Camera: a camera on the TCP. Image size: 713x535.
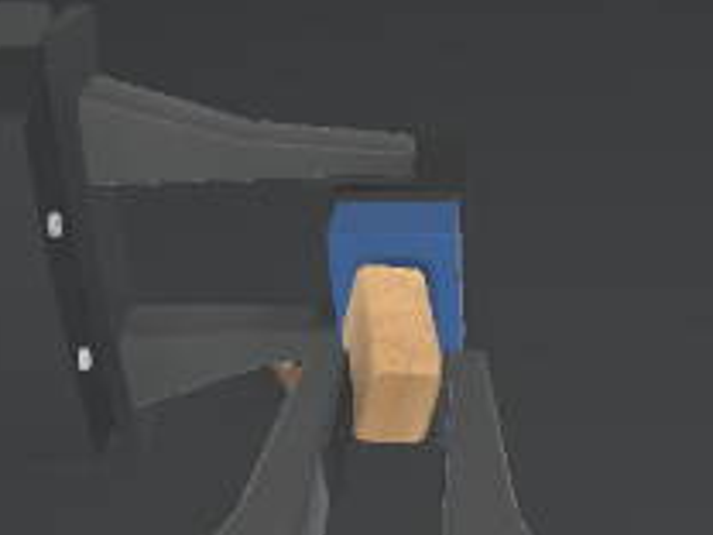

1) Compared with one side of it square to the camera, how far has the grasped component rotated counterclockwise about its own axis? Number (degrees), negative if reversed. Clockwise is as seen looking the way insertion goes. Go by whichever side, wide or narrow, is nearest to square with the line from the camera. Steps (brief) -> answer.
Across its leading end, its midline runs from (352, 300) to (410, 305)
Square to the camera, that would run from (352, 307) to (411, 298)
So it's rolled about 18° clockwise
=> -18
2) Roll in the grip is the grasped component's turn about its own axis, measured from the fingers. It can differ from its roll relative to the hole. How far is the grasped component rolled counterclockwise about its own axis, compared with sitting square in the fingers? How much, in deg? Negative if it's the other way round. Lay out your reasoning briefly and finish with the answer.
Across its leading end, its midline runs from (352, 300) to (410, 305)
Square in the fingers, that would run from (352, 307) to (411, 298)
So it's rolled about 17° clockwise
=> -17
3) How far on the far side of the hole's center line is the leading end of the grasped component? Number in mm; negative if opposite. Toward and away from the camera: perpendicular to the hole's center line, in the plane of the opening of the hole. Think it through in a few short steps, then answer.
Leading end at (381, 303), hole at (396, 304)
Gap along the axis ≈ 22.5 mm
Pushed straight in, it lands at (392, 242)
Its miss has a component of 61.2 px towards the camera
Scale that way ≈ 4.24 px/mm
Offset = 61.2 / 4.24 = 14.4 mm
=> -14.4
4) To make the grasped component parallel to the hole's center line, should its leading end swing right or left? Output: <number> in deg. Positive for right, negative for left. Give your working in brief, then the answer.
Leading end at (381, 303)
20 mm back along its center line: (395, 386)
If it were straight, that would be at (370, 369)
The difference has a component of 27.7 px right
At about 6.17 px/mm, that's 27.7 / 6.17 = 4.5 mm
Its back end leans asin(4.5 / 20) = 13° that way, so its leading end points left
=> 13
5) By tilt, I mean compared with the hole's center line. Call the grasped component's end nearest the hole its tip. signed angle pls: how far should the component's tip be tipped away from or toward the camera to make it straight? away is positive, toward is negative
+9°
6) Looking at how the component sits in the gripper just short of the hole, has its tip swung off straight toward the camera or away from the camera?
Its tip has swung 9° toward the camera.
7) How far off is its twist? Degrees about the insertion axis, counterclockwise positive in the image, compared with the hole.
-16
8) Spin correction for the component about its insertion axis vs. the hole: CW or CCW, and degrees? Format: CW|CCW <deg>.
CCW 16
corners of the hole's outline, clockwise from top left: (359, 263), (426, 262), (431, 344), (367, 344)
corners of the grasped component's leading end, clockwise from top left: (361, 264), (421, 270), (400, 338), (344, 334)
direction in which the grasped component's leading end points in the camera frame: [-0.26, -0.61, 0.75]
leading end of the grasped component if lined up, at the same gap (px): (386, 369)
